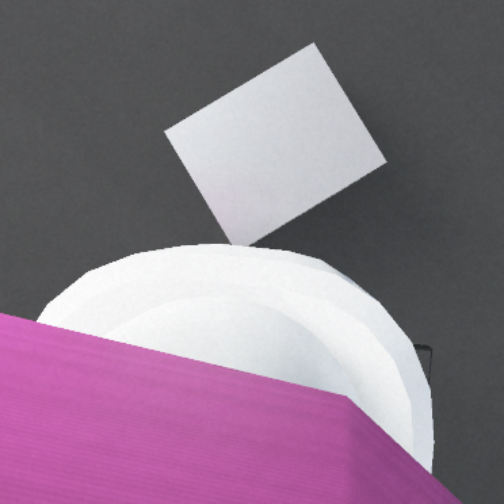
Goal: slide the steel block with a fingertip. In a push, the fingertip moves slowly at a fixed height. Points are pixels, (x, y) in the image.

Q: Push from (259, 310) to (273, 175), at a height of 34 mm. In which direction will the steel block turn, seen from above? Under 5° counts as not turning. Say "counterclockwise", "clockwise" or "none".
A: clockwise
